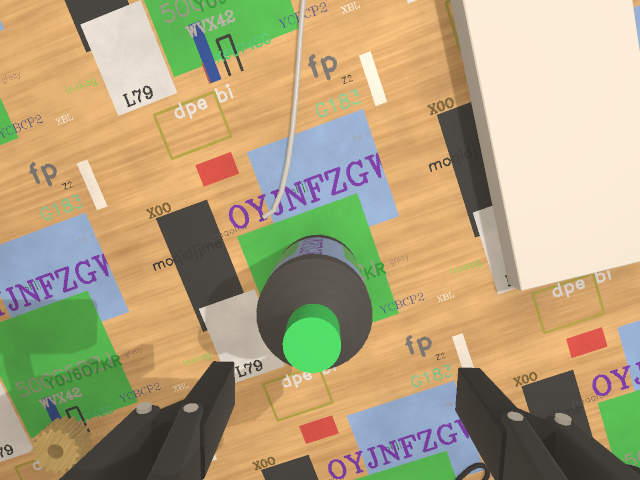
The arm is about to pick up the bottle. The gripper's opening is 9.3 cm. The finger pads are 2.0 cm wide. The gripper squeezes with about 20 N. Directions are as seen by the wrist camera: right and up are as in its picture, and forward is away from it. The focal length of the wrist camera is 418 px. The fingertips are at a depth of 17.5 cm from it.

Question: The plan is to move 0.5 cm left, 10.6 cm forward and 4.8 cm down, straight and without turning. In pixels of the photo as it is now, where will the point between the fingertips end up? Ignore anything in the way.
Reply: [328, 402]

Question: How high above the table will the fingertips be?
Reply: 7.3 cm

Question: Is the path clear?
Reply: Yes
